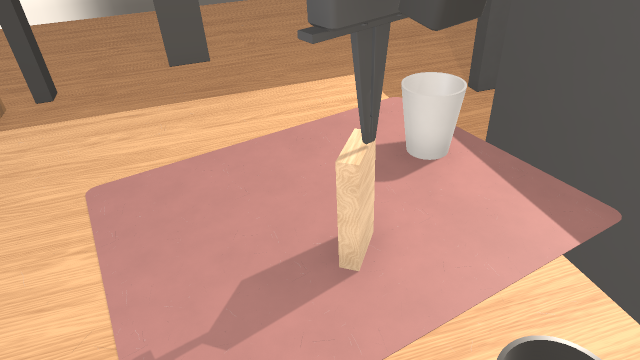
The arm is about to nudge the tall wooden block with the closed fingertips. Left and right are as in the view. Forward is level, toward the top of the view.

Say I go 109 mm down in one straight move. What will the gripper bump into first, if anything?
The tall wooden block
